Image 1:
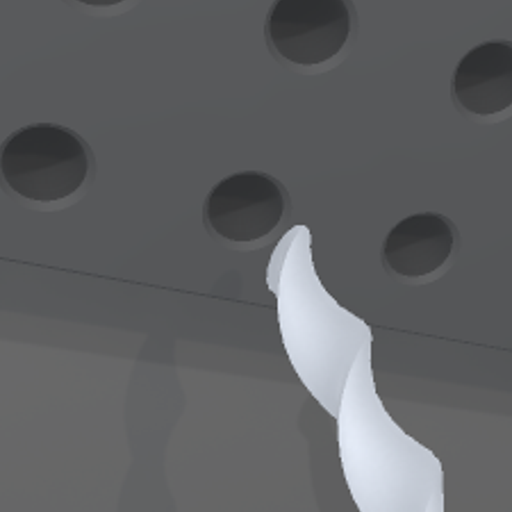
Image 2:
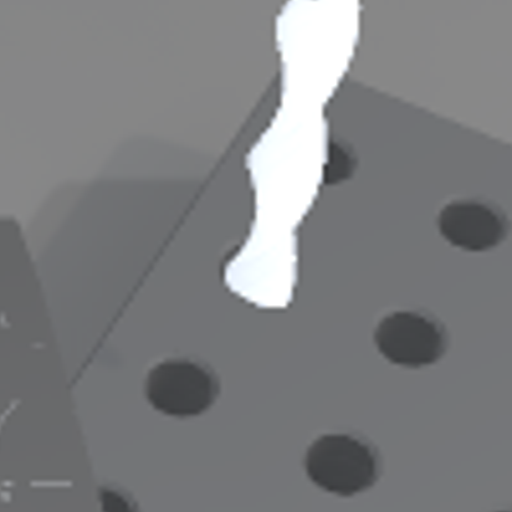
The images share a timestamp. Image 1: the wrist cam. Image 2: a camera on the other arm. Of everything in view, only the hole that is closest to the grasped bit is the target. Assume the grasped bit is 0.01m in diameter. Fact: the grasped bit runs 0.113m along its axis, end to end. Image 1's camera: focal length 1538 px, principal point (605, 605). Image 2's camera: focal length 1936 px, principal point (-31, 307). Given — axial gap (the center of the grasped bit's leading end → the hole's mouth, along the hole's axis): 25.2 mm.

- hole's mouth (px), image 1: (247, 211)
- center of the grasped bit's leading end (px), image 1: (288, 259)
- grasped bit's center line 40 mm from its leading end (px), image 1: (386, 459)
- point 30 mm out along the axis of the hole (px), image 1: (306, 335)
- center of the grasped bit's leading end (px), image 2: (256, 290)
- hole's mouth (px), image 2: (179, 384)
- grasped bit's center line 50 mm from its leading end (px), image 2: (312, 46)
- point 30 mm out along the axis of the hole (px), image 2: (202, 265)
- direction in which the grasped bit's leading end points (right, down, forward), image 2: [-0.02, 0.60, 0.80]
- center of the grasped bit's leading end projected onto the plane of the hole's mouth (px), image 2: (233, 388)
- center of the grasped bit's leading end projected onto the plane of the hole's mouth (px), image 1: (238, 157)

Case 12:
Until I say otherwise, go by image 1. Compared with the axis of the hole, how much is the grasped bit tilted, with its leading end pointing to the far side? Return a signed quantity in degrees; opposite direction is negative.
0

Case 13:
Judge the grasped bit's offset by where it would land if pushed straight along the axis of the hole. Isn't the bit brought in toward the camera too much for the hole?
Yes

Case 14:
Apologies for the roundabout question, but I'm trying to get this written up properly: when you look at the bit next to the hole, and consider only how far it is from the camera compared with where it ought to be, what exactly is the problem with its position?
It's too close to the camera
